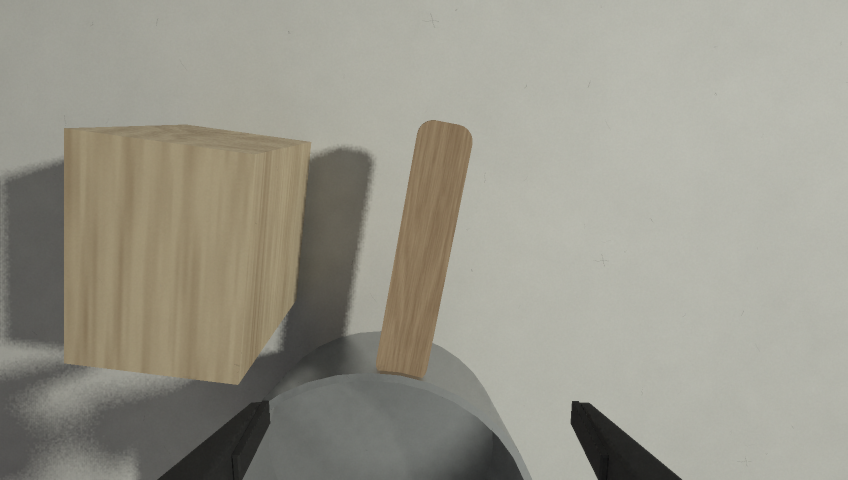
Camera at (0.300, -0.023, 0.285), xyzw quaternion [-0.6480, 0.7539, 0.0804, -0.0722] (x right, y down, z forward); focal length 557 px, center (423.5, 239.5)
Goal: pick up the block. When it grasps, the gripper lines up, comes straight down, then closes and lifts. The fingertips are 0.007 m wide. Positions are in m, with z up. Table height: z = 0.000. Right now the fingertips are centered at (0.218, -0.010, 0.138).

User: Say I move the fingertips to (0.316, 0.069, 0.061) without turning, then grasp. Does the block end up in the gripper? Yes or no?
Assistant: No

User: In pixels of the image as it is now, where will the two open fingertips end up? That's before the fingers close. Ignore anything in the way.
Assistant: (72, 111) and (295, 112)

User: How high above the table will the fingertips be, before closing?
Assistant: 0.061 m

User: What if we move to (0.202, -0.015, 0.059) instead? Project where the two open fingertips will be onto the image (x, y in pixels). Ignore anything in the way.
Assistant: (338, 348) and (539, 348)

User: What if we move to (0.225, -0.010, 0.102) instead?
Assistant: (293, 339) and (541, 339)

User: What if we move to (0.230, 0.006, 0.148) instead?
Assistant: (192, 395) and (516, 395)
